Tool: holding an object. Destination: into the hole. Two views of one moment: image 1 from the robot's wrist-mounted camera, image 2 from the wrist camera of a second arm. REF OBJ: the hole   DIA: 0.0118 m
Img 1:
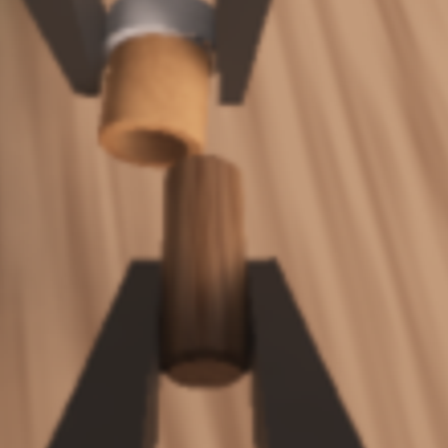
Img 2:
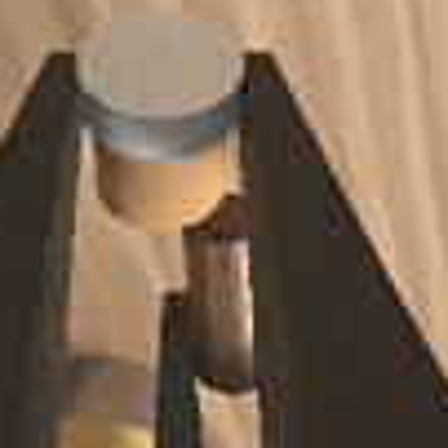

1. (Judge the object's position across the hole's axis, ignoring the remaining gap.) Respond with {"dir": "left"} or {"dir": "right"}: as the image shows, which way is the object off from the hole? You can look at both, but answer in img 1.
{"dir": "right"}
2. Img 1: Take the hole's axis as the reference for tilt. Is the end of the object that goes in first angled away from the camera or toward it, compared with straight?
away
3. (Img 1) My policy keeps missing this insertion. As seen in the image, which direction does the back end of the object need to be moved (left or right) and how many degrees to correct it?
Left, 3.2 degrees
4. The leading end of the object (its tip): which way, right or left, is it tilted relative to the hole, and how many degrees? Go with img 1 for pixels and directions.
Left, 3.2°
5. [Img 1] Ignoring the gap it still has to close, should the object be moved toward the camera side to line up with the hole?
No
